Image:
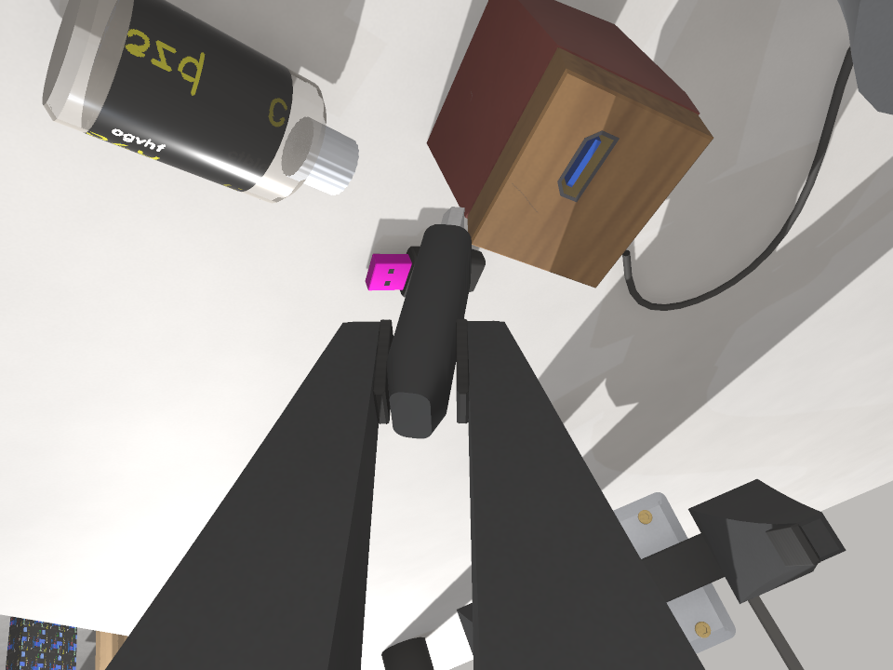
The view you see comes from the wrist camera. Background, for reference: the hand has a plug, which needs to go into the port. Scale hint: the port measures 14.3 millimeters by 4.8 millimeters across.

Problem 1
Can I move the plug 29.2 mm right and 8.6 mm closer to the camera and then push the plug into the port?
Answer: Not yet. Swing the plug's rear end 9° right, pivoting on its tip. Twist it 24° clockwise, as seen from its rear end. Then make that move, and push it straight in.
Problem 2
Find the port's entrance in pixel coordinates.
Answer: (584, 166)
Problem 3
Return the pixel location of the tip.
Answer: (454, 233)
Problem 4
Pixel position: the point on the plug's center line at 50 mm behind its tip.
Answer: (411, 414)
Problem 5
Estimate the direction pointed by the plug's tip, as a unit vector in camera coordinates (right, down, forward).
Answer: [0.14, -0.70, 0.70]
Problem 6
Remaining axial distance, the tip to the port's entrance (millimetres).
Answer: 2.3 mm
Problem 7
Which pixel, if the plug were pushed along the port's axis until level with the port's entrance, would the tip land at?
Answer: (453, 227)
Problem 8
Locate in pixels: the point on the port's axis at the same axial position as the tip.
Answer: (586, 171)
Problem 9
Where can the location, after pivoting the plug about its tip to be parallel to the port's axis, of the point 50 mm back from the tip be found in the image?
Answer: (459, 415)
